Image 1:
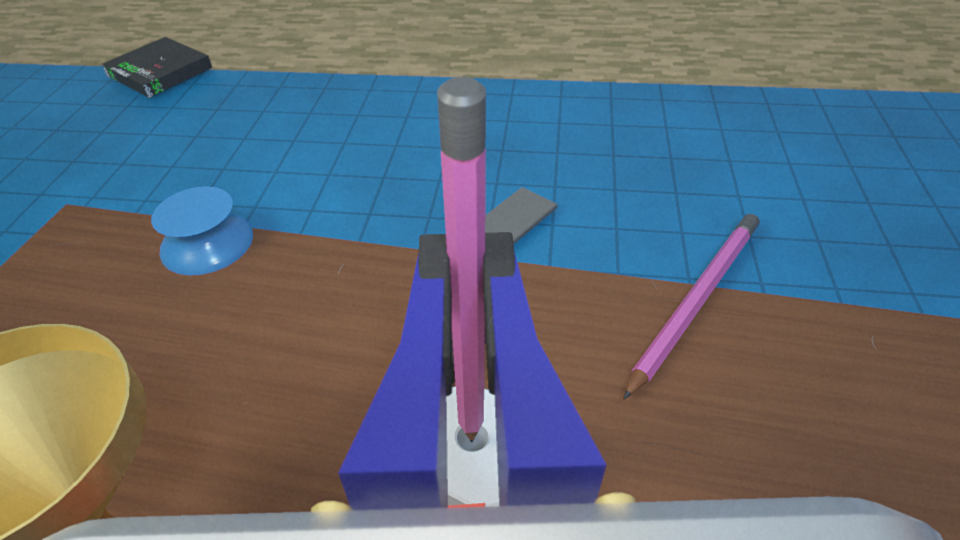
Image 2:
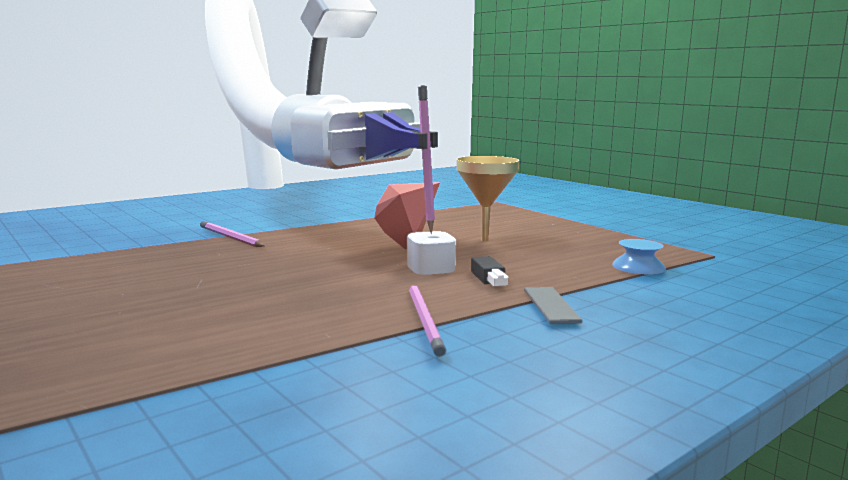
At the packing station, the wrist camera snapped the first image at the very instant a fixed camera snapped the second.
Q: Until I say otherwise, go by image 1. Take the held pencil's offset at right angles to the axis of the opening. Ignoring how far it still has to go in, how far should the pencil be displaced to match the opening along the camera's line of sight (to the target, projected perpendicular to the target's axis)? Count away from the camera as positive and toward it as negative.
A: +3 mm
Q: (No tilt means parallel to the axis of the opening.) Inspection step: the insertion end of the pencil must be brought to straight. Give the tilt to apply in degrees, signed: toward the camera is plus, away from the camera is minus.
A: 5°
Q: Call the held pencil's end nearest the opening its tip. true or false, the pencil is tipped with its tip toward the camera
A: false
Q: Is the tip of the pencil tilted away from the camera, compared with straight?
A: Yes
